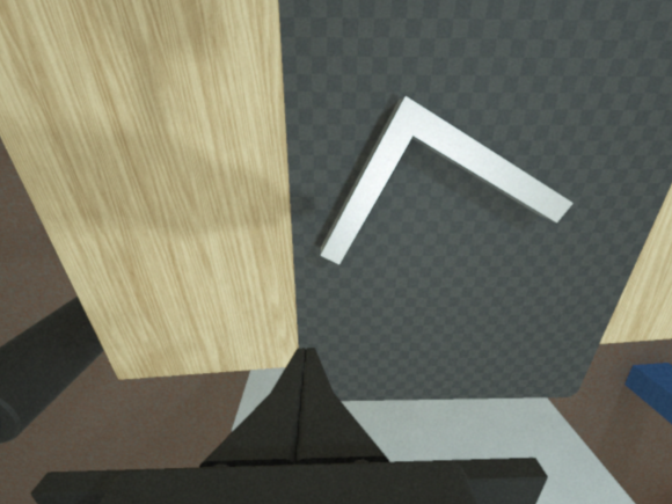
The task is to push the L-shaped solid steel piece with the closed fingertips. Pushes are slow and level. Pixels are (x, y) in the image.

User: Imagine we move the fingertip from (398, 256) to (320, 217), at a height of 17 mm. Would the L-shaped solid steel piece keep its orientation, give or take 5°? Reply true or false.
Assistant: false
